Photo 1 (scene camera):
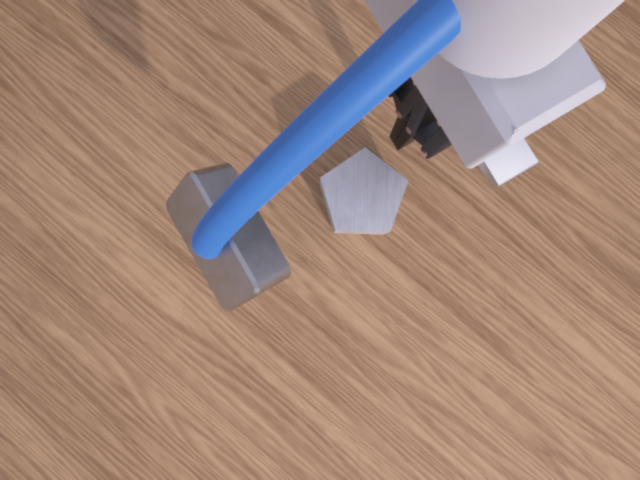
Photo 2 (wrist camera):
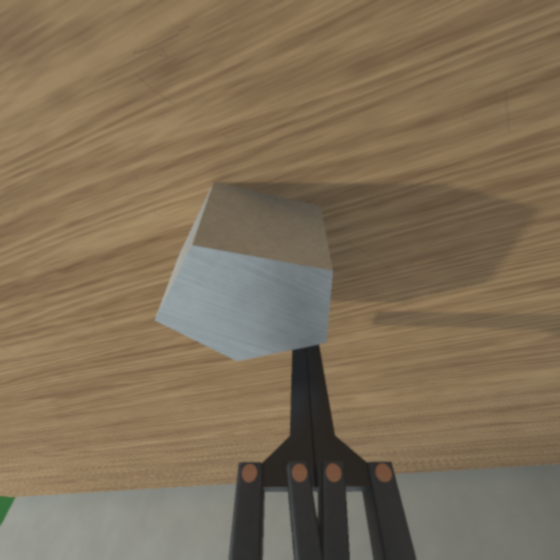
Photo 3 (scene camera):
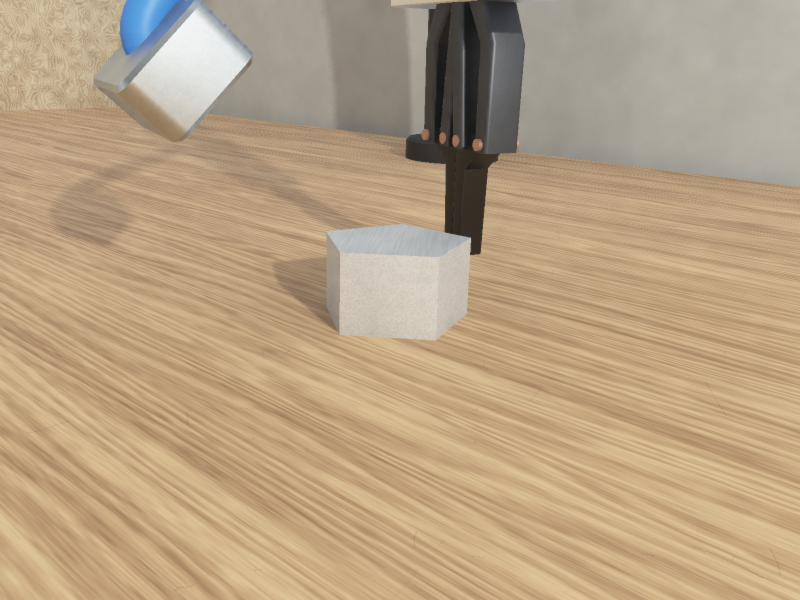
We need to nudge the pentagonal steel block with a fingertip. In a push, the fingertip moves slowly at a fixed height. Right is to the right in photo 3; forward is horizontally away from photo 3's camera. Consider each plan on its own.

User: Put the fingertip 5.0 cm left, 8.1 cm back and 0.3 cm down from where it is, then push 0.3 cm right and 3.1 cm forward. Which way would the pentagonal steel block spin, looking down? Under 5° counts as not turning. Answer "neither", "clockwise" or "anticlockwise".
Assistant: clockwise

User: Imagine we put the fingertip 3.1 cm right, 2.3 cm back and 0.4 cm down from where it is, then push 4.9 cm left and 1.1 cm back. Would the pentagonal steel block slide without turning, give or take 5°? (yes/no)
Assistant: yes

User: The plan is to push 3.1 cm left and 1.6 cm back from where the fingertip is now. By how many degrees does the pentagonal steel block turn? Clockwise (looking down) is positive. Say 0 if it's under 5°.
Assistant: -24

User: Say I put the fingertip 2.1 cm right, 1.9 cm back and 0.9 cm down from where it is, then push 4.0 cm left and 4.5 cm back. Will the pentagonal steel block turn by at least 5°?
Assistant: Yes.

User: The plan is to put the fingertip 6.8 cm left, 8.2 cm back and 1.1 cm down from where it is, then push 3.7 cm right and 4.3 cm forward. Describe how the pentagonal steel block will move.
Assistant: It slides along with almost no turn.

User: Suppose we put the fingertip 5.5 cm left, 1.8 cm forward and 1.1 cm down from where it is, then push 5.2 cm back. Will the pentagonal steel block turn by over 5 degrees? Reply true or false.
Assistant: true

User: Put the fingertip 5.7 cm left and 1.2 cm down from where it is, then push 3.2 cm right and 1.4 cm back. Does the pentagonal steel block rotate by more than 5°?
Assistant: Yes

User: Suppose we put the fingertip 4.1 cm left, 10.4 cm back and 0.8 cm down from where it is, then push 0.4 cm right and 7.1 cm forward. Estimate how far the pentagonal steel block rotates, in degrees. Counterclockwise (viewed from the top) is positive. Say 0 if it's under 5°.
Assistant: -33

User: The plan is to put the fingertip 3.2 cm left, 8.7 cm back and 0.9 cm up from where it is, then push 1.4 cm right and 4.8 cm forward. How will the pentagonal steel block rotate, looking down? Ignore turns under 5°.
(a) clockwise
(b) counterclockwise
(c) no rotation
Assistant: b

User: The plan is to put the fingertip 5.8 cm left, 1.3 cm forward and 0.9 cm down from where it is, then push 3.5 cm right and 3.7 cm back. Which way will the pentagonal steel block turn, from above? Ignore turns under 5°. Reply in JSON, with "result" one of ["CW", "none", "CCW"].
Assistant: {"result": "CW"}

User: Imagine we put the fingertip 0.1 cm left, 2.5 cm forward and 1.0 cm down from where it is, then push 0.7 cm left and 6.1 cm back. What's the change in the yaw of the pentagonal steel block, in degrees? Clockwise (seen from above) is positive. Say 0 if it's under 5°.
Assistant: 30

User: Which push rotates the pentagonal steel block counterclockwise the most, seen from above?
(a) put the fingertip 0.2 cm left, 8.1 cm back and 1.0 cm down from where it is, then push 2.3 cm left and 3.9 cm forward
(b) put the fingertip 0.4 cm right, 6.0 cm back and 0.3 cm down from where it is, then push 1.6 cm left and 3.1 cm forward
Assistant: (b)
